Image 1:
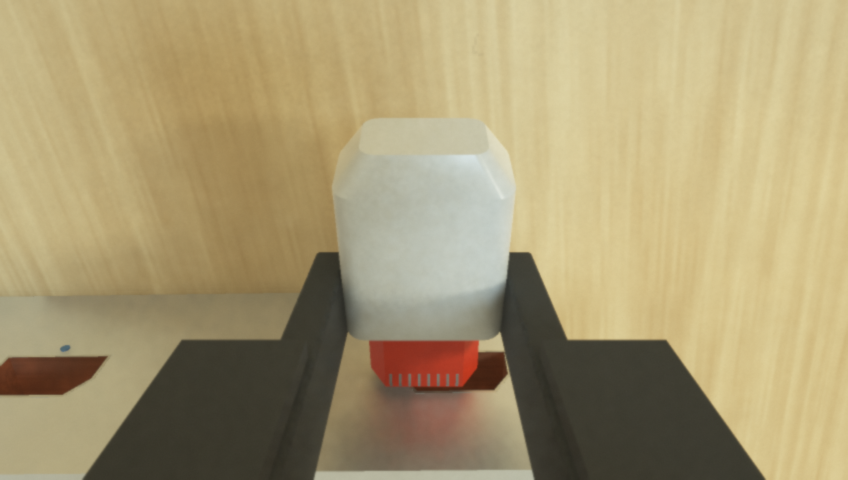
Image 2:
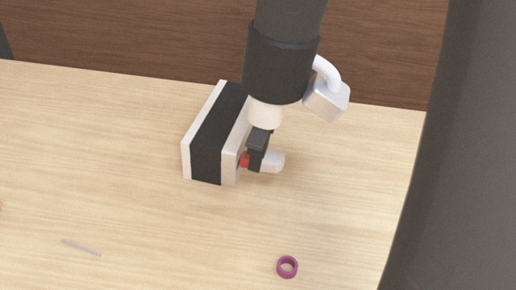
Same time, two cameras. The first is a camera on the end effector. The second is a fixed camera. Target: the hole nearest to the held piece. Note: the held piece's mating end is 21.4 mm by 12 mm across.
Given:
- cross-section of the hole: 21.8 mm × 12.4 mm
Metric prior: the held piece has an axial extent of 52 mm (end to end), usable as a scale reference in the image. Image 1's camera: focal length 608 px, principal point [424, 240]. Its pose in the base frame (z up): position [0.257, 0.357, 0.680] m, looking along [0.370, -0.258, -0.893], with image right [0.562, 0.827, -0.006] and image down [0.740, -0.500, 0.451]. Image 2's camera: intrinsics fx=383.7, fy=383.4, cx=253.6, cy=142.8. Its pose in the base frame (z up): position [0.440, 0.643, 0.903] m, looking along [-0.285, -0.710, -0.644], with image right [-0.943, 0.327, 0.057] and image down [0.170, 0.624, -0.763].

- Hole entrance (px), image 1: [454, 370]
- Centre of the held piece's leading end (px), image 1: [424, 363]
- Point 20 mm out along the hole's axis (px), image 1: [454, 287]
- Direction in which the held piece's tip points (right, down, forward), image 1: [0.00, 0.80, 0.60]
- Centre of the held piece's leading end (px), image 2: [242, 158]
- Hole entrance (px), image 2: [239, 161]
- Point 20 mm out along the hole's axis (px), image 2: [254, 164]
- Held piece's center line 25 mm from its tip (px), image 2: [261, 159]
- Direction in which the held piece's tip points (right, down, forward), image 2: [-0.96, -0.07, 0.28]
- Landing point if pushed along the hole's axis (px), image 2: [240, 157]
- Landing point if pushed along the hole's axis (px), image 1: [424, 373]
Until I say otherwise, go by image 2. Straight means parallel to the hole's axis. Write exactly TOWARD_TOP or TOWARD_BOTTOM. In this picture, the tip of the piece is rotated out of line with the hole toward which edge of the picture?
TOWARD_BOTTOM
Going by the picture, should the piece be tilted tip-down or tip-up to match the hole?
tip-up
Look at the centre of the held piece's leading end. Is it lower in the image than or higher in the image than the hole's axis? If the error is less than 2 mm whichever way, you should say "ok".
Higher
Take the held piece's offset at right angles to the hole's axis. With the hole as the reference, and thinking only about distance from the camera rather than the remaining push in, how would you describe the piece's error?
Further from the camera than the target
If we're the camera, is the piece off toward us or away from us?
away from us
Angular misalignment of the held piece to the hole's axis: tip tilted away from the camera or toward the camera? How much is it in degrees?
Away, 8 deg
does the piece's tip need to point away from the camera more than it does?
no
